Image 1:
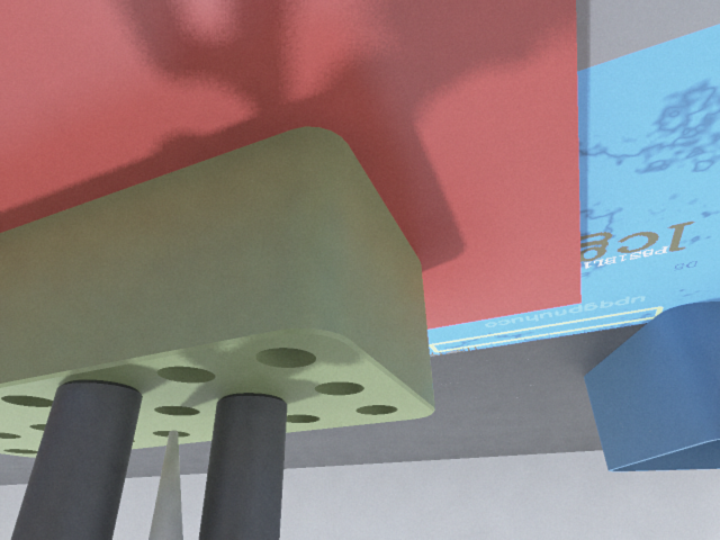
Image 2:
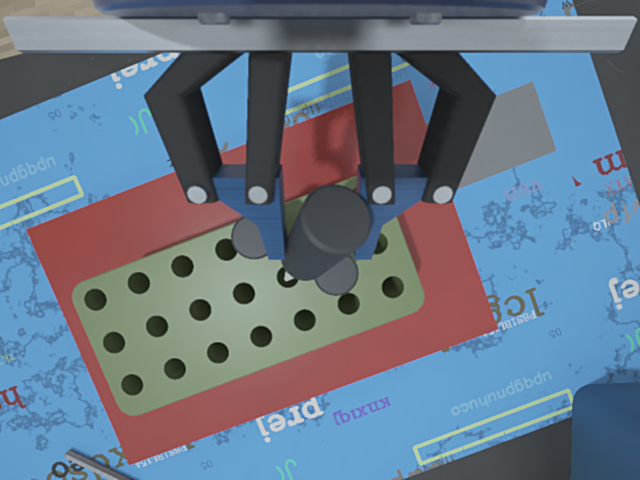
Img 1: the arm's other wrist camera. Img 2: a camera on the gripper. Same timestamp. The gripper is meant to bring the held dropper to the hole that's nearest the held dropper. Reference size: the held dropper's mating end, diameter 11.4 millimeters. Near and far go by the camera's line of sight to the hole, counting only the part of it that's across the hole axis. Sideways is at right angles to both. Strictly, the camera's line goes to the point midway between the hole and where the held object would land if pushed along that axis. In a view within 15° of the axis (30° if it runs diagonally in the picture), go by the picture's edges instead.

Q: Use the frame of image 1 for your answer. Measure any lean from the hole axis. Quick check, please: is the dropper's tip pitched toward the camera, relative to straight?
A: No
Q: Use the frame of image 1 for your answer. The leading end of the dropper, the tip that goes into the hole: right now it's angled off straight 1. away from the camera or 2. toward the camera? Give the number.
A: 1
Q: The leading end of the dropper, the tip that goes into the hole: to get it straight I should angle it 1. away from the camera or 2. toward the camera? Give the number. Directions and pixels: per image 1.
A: 2
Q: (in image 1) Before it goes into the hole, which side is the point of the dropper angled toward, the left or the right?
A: It's angled toward the left.
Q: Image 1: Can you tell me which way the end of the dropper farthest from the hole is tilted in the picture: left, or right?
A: Right
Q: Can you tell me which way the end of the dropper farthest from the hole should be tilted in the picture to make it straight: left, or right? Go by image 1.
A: Left
